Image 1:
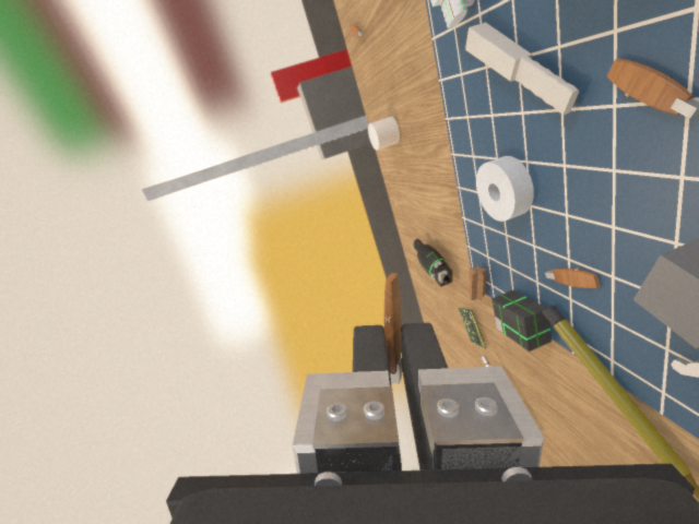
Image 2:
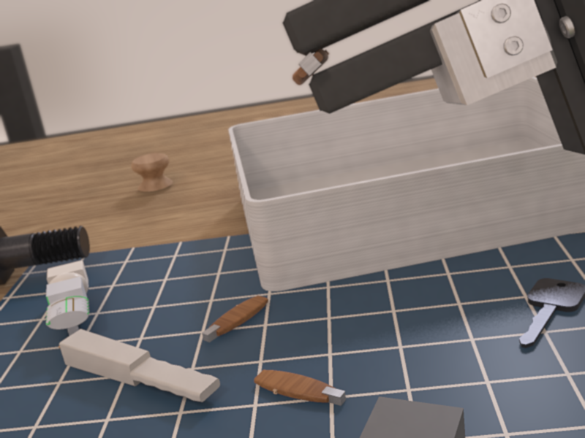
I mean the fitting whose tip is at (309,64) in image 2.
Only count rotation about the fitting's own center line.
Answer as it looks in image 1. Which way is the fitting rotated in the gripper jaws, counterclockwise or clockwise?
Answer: Clockwise

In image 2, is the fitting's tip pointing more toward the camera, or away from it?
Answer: Toward
